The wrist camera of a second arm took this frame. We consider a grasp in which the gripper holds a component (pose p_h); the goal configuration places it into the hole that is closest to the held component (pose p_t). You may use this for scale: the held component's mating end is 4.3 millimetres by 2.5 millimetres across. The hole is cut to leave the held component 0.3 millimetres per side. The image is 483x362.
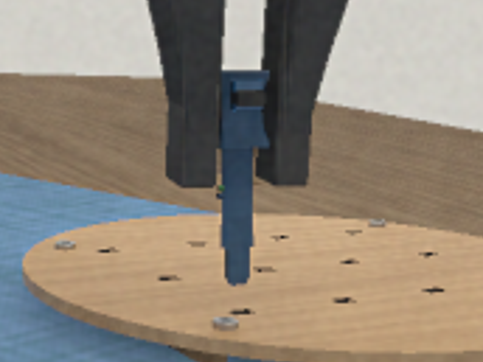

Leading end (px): (237, 284)
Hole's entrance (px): (241, 312)
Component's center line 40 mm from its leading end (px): (236, 78)
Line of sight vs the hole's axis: 75 degrees
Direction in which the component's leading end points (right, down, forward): [0.00, 0.99, 0.13]
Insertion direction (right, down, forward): [-0.05, 0.99, 0.14]
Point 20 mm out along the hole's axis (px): (247, 211)
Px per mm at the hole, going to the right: 5.1
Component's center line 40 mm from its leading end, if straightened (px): (247, 78)
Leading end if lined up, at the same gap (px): (243, 283)
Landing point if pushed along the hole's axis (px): (235, 312)
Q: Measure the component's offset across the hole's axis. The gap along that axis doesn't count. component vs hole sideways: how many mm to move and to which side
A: 1 mm, right
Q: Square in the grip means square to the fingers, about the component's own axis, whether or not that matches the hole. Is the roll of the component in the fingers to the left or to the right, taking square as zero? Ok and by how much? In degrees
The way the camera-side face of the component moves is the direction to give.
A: Hard to tell from this view: probably between 42 degrees left and 17 degrees right. I'd look again from closer, or from another side.
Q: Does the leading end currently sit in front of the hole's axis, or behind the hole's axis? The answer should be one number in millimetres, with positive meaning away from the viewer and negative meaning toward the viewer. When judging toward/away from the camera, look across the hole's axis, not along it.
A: -1
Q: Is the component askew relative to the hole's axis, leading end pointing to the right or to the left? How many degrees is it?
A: Right, 3 degrees
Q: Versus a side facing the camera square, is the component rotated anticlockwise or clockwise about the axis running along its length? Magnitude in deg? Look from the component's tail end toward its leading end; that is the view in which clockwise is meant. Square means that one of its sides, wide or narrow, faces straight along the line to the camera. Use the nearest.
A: Hard to tell from this view: somewhere between 0 degrees and 60 degrees anticlockwise. I'd look again from closer, or from another side.
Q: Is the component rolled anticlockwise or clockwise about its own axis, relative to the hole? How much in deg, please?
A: Unclear from this view: probably between 30 degrees clockwise and 29 degrees anticlockwise. A closer look or another angle would help.
